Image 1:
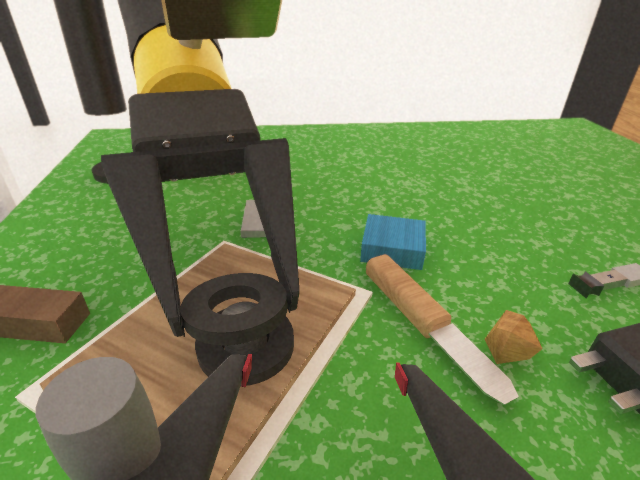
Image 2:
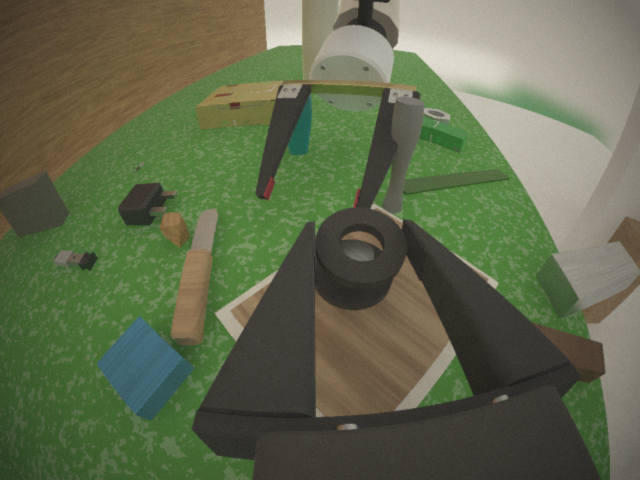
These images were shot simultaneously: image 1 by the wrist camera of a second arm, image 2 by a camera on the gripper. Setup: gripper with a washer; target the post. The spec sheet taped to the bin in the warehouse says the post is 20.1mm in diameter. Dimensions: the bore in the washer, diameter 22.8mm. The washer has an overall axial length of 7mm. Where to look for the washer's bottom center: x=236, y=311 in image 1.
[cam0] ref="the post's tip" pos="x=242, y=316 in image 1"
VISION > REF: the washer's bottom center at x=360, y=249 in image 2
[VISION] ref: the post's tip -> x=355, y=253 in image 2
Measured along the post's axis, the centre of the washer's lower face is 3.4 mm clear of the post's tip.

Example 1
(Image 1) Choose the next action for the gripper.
Tilt the washer's top 8.3 deg to the near side, pivoting on its bottom. Move the washer 2 mm right. Then push it straight on.
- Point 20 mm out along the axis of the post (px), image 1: x=238, y=282
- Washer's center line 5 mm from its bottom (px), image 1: x=235, y=302
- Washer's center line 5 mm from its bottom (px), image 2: x=361, y=243
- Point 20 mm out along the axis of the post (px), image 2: x=358, y=224
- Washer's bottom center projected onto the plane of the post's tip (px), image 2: x=359, y=253
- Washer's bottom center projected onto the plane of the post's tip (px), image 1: x=237, y=317
